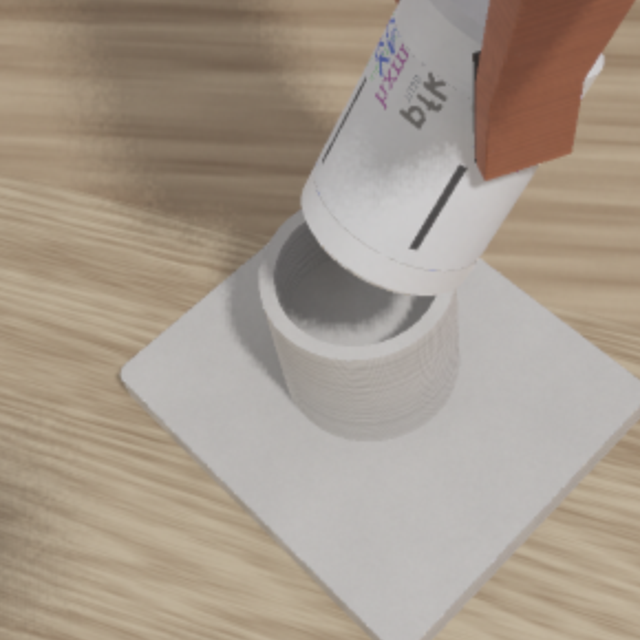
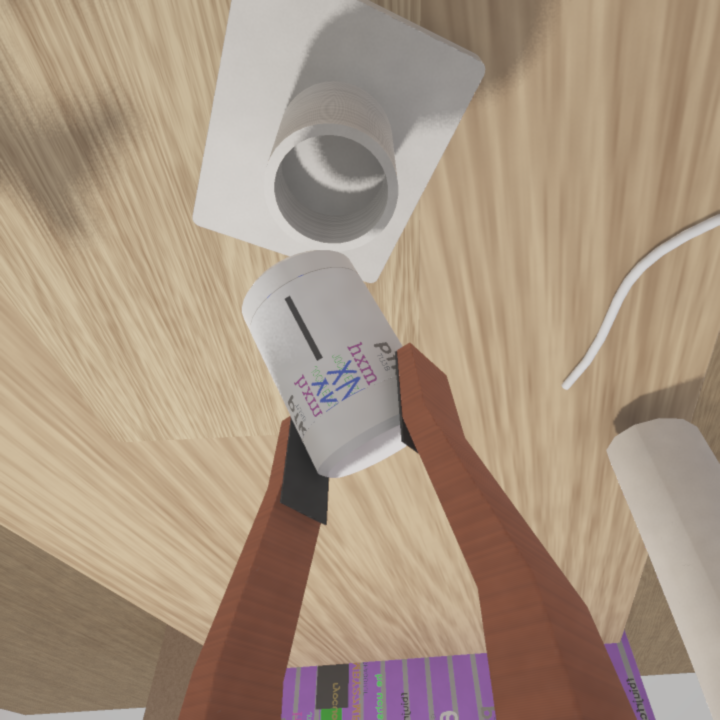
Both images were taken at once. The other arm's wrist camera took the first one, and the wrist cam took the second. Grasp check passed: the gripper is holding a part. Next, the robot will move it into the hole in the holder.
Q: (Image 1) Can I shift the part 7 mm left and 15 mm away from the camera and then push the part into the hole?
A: No. Swing the part's back end 31 deg left and 16 deg towards the camera, pivoting on its leading end. Then make that move, and push it straight in.
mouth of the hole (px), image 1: [357, 272]
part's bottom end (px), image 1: [382, 236]
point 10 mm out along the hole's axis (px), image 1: [353, 248]
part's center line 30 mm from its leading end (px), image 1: [450, 119]
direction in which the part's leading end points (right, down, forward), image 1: [-0.41, 0.73, 0.54]
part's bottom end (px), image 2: [296, 287]
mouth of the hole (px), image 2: [331, 193]
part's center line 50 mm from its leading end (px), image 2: [373, 428]
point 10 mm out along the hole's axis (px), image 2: [330, 208]
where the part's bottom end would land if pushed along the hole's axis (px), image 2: [305, 228]
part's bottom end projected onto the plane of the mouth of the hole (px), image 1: [393, 323]
